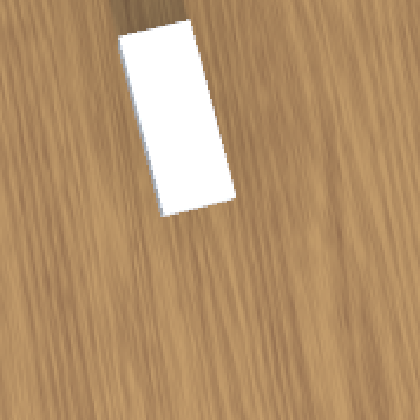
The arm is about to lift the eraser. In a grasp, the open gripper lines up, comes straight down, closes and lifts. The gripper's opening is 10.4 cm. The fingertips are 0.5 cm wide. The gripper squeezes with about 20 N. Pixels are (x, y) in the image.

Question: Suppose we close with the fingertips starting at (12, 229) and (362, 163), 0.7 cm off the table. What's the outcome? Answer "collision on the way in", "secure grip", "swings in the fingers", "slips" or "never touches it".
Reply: secure grip
